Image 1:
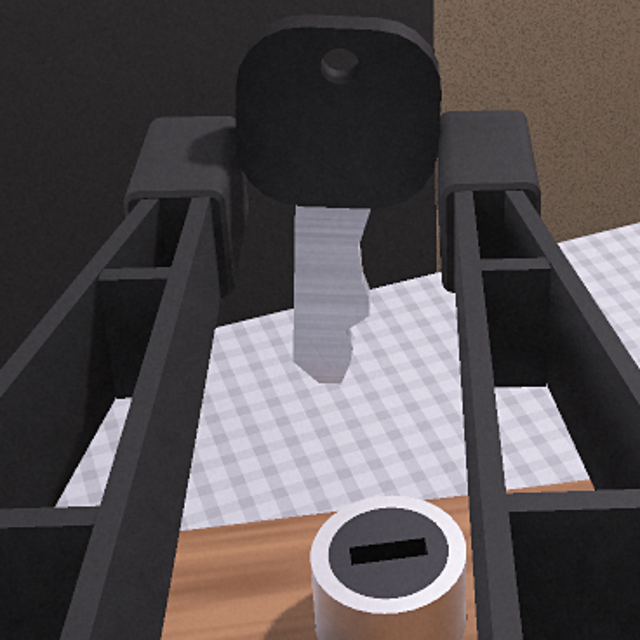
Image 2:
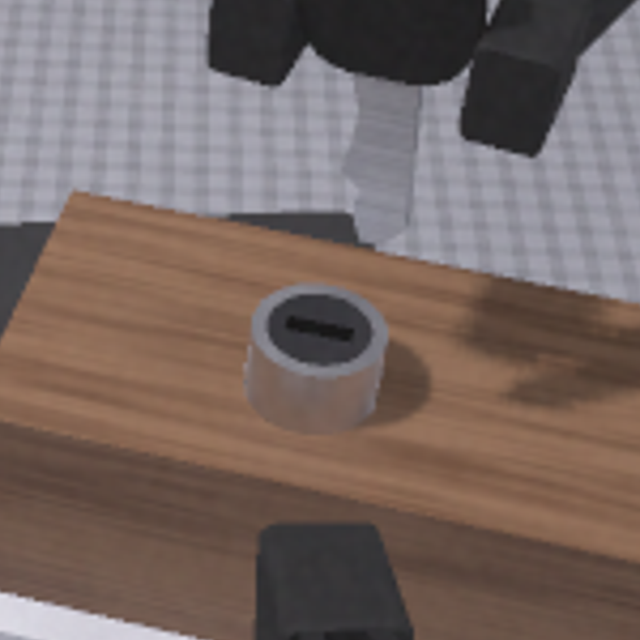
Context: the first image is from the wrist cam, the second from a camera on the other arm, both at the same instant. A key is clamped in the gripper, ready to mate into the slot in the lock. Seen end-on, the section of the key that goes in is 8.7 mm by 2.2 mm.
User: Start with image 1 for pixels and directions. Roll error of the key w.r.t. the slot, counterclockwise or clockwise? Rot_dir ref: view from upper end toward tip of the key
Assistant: Clockwise

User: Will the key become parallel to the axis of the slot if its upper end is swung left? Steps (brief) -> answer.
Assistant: Tip at (330, 377)
30 mm back along its center line: (337, 154)
If it were straight, that would be at (317, 155)
The difference has a component of 20.3 px right
At about 9.41 px/mm, that's 20.3 / 9.41 = 2.2 mm
Its upper end leans asin(2.2 / 30) = 4° that way, so its tip points left
So: Yes

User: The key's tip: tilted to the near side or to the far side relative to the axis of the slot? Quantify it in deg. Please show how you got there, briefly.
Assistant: Tip at (330, 377)
30 mm back along its center line: (337, 154)
If it were straight, that would be at (317, 155)
The difference has a component of 0.5 px to the far side
At about 4.58 px/mm, that's 0.5 / 4.58 = 0.1 mm
Its upper end leans asin(0.1 / 30) = 0° that way
So: 0°

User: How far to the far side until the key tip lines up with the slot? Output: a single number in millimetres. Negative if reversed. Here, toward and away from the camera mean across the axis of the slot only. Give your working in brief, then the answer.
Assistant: Image 1: tip at (330, 377), slot at (388, 551)
Image 2: tip at (372, 238), slot at (319, 329)
Let g be the gap along the axis, d the offset away from image 1's camera, and s the offset to the right in image 1
s ≈ -5.9 mm
In image 1 it looks 19.8 mm out along the axis: 0.69 g + 0.72 d + 0.02 s = 19.8
In image 2 it looks 12.2 mm out along the axis: 0.74 g - 0.66 d + 0.11 s = 12.2
Solving: g = 22.7 mm, d = 5.9 mm
So: -5.9
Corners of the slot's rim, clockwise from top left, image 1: (349, 547), (424, 537), (428, 555), (351, 565)
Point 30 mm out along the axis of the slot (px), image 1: (381, 354)
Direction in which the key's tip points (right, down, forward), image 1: [-0.07, 0.89, 0.46]
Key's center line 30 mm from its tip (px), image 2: (389, 28)
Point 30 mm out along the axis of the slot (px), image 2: (346, 151)
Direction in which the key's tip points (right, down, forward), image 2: [0.04, 0.67, 0.74]
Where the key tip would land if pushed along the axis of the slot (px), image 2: (349, 367)
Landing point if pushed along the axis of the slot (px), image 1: (338, 519)
